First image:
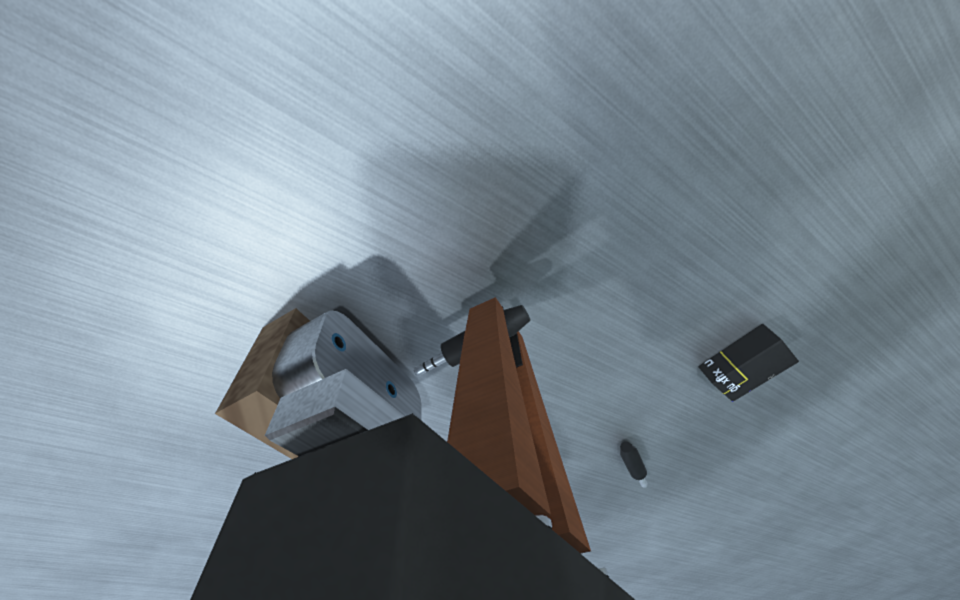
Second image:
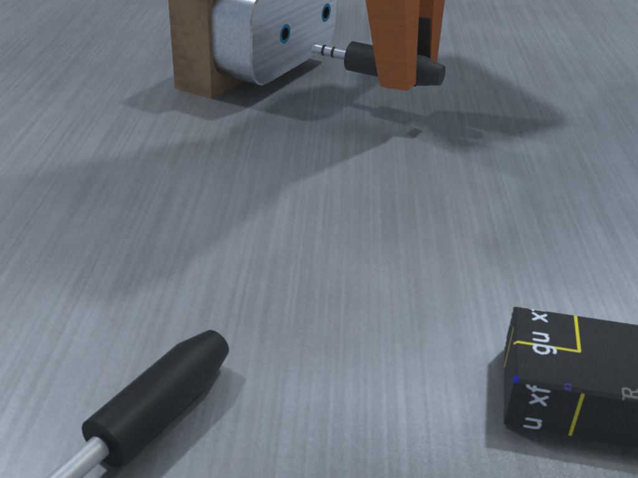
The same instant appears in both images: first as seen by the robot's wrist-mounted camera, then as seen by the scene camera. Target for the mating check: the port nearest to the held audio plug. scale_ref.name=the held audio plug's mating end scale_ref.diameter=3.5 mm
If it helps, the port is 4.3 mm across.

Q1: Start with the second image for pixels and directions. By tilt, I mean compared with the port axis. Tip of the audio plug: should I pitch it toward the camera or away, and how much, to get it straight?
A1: Away, 2°

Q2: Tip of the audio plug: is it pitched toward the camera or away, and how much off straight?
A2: Toward, 2°

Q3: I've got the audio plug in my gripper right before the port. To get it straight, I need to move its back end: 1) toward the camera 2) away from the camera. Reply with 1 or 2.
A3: 1

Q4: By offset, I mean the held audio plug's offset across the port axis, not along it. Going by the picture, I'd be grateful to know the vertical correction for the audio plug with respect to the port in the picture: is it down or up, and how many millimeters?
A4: Up, 2 mm

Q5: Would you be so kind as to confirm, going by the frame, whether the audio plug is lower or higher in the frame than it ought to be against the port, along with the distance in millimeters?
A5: Lower, 2 mm

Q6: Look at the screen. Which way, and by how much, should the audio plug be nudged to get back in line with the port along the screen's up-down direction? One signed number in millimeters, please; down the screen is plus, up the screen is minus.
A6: -2 mm

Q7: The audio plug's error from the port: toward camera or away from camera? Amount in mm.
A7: Away from camera, 1 mm.

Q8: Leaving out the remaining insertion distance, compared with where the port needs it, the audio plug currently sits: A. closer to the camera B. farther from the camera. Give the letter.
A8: B
